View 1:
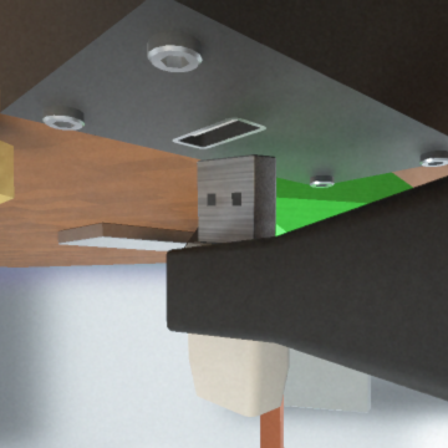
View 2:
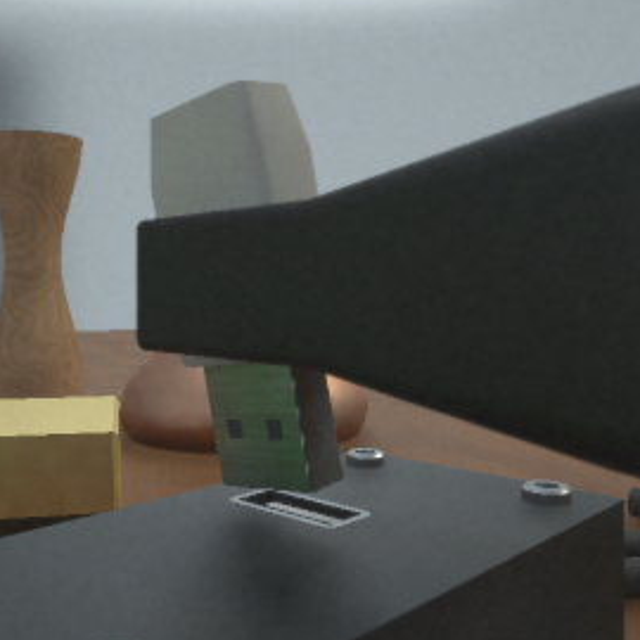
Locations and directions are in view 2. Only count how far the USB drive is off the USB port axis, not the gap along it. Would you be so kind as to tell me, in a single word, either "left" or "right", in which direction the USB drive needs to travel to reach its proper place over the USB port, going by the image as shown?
right
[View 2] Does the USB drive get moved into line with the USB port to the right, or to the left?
right
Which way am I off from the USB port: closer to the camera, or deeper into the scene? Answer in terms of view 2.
Closer to the camera.
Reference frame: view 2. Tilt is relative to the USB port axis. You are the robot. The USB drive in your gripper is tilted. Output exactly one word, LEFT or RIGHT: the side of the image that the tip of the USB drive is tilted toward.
RIGHT
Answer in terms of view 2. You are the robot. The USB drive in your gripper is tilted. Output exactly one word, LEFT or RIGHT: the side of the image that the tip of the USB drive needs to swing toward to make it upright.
LEFT
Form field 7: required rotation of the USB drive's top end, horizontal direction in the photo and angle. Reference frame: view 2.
Right, 9°
